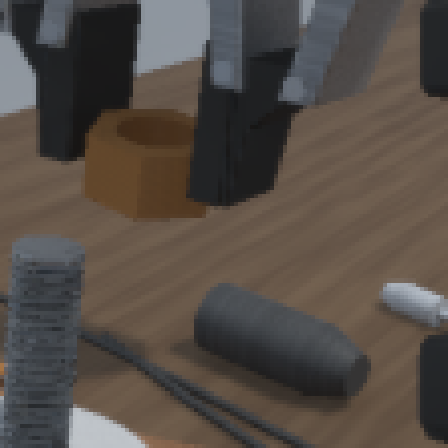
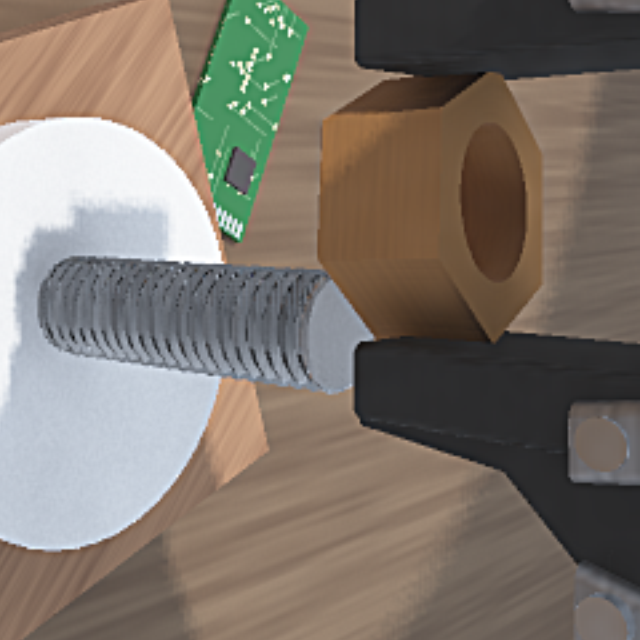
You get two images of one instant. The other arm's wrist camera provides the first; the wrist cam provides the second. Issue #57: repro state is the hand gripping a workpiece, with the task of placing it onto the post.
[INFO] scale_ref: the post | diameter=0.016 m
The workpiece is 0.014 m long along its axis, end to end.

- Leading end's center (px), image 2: (378, 207)
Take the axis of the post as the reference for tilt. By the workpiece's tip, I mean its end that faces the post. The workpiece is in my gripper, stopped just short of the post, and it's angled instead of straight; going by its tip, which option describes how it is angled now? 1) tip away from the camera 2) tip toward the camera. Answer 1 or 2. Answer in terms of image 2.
2
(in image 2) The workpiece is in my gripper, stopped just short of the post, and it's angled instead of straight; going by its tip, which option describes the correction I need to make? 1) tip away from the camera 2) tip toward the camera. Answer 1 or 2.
1
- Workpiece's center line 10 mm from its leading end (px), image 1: (155, 148)
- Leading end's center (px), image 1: (150, 193)
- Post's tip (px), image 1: (48, 247)
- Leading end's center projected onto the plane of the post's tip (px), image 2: (283, 207)
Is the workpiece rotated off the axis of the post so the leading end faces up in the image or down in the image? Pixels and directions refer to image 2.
Down
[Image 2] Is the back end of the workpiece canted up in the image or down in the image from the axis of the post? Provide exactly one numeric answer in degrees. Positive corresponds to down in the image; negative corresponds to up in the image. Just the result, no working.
-3
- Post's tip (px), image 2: (342, 332)
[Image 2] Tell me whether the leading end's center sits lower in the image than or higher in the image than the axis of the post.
Higher
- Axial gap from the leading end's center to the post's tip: 13.4 mm
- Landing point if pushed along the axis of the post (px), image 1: (144, 253)
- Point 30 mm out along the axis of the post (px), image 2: (571, 356)
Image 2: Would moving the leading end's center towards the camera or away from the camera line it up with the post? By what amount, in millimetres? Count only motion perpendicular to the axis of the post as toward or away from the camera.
13.3 mm away
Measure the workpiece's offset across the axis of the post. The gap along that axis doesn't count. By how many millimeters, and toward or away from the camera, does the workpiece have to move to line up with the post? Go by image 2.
13.3 mm away from the camera.
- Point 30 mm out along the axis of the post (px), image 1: (59, 108)
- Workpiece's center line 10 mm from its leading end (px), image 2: (462, 203)
